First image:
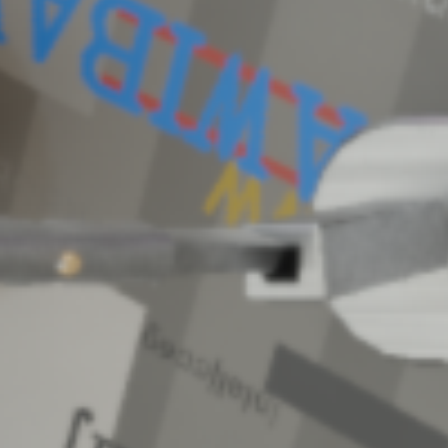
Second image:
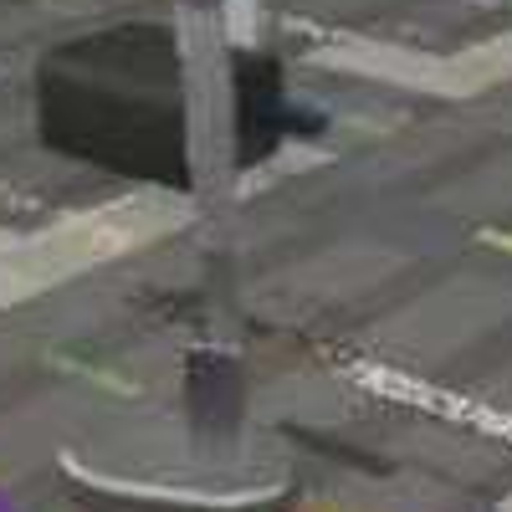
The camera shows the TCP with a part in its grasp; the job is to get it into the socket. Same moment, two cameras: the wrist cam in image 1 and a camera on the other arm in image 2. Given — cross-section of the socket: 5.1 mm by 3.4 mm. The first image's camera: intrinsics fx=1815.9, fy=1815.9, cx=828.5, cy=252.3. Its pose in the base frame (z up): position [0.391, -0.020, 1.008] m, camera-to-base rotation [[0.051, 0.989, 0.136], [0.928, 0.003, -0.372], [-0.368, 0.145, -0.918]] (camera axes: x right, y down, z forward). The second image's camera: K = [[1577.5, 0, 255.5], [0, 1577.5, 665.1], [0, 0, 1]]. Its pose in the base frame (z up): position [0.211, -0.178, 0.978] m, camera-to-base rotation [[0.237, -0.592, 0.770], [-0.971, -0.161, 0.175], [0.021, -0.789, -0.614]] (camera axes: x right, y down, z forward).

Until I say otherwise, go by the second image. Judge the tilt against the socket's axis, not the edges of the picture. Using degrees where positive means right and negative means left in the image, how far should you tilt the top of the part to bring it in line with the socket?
5°
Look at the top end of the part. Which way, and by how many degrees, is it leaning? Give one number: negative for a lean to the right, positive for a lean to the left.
+5°
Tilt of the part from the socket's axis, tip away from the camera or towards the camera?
Away
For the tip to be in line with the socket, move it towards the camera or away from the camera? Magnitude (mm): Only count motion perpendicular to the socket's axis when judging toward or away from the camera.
1.5 mm away
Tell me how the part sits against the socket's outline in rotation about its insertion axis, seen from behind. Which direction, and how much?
Clockwise, 17 degrees
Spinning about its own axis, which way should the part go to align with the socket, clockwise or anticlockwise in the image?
It should go anticlockwise.
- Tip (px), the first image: (261, 252)
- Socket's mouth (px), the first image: (279, 264)
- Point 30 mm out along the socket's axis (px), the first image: (19, 324)
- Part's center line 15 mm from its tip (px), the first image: (146, 252)
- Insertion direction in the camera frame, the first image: [0.37, -0.14, 0.92]
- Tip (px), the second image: (227, 338)
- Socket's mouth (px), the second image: (218, 336)
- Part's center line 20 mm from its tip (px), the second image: (217, 210)
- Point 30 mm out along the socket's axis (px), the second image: (219, 126)
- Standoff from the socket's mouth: 0.4 mm
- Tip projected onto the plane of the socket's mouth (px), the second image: (227, 341)
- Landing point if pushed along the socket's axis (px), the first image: (263, 251)
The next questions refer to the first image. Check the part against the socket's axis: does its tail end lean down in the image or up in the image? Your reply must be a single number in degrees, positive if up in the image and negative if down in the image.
8
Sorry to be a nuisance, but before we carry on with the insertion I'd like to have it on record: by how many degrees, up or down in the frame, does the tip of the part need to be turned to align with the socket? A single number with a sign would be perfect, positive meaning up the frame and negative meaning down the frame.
+8°
